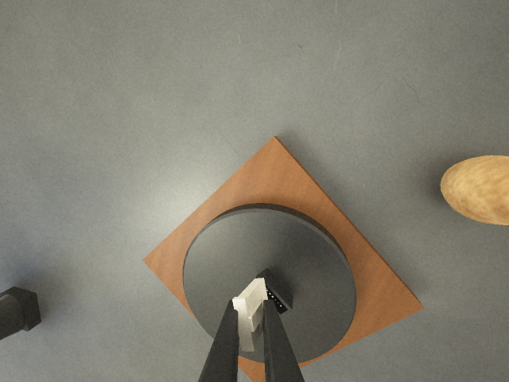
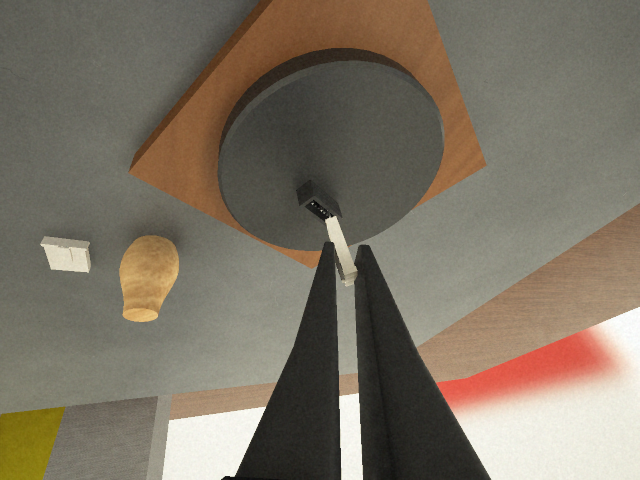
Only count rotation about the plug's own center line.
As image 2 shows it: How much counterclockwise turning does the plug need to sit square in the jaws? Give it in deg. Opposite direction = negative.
-11
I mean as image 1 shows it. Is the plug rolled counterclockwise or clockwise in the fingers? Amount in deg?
Counterclockwise, 11°
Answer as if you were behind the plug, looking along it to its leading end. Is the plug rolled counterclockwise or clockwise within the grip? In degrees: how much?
Counterclockwise, 11°
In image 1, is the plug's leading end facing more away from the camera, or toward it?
Away
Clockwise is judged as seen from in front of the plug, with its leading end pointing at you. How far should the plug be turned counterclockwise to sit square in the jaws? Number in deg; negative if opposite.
11
